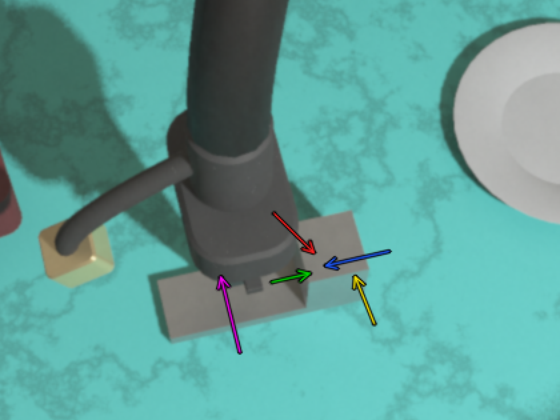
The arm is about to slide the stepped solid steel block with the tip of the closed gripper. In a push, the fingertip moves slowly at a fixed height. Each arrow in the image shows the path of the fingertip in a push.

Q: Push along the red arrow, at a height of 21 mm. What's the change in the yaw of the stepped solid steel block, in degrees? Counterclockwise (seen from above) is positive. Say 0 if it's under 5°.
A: -15
